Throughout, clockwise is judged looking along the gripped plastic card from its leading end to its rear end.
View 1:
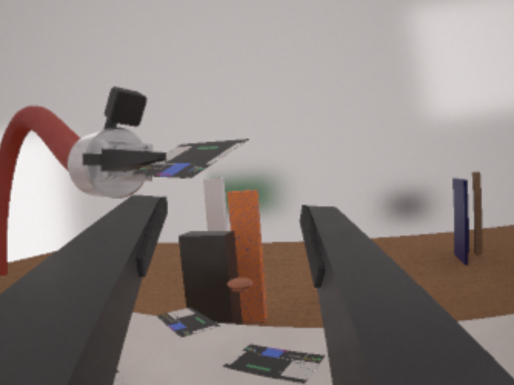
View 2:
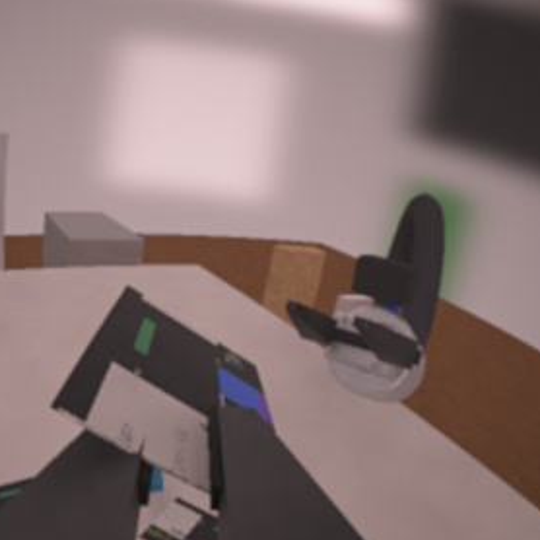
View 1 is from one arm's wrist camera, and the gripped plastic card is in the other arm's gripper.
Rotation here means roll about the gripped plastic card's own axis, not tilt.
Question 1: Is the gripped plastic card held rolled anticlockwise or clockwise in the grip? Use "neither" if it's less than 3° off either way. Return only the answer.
Anticlockwise
